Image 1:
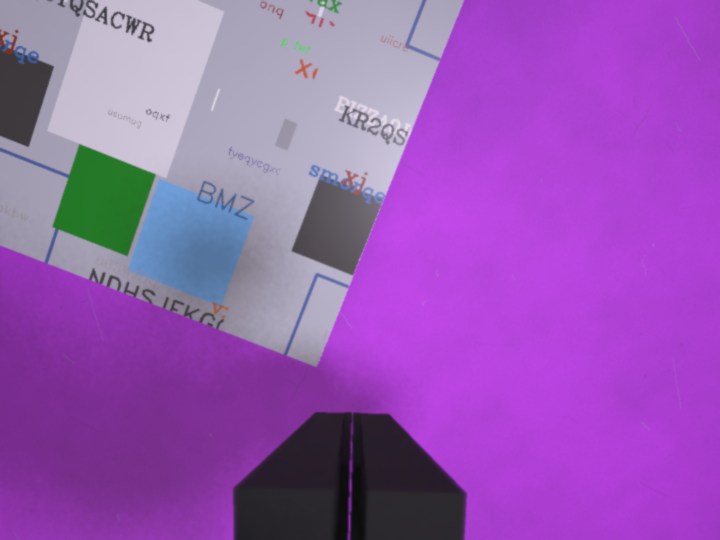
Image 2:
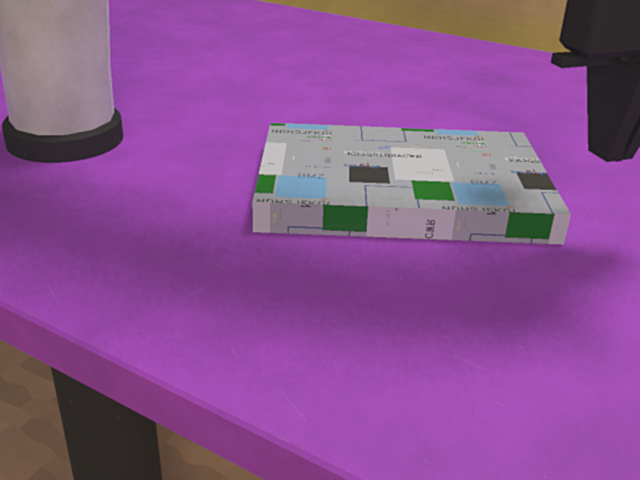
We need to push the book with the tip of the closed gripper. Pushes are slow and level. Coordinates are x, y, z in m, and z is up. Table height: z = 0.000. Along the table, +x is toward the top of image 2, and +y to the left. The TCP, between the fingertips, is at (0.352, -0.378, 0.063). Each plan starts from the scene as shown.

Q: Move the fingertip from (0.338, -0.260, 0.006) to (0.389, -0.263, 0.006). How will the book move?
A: It slides along with almost no turn.

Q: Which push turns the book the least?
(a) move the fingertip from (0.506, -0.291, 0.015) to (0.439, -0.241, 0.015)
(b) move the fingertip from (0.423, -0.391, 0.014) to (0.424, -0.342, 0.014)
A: (b)

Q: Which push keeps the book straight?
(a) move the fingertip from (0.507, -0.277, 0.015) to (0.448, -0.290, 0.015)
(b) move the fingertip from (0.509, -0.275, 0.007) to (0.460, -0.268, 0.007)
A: (b)

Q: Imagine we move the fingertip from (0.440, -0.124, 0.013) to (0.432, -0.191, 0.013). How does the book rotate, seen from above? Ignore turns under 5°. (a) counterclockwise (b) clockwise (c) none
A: c

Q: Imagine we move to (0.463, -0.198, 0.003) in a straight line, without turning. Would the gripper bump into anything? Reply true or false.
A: true

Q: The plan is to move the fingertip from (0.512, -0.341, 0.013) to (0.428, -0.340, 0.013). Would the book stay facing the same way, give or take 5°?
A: No.

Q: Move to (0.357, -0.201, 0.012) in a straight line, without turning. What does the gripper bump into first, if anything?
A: The book

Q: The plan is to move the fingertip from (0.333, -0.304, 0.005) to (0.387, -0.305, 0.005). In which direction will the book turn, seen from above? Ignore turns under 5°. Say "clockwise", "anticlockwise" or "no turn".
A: anticlockwise

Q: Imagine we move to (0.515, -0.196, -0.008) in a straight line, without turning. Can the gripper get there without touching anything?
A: No

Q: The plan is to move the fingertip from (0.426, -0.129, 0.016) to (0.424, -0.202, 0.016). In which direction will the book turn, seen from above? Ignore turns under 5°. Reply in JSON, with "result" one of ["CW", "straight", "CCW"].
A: {"result": "straight"}

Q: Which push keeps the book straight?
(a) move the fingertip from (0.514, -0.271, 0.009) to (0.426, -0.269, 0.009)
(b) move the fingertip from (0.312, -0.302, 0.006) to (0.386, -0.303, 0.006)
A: (a)
